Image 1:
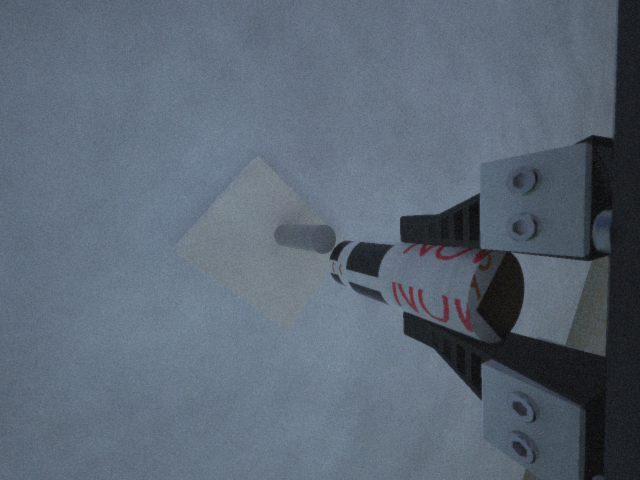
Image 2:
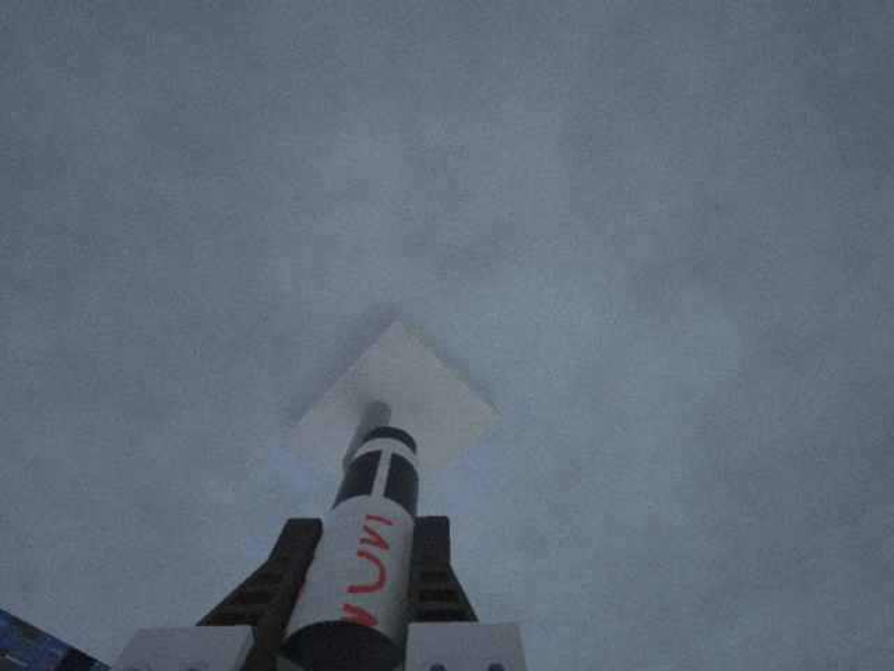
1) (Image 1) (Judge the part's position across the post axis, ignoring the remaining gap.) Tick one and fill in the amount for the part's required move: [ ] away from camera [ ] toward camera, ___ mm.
Toward camera, 10.4 mm

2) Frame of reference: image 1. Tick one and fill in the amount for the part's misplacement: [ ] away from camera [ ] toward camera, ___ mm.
Away from camera, 10.4 mm

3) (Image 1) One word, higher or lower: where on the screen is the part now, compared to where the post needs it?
lower

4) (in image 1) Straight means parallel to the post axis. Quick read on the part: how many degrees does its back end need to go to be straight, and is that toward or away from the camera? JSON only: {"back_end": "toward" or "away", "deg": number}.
{"back_end": "away", "deg": 4}
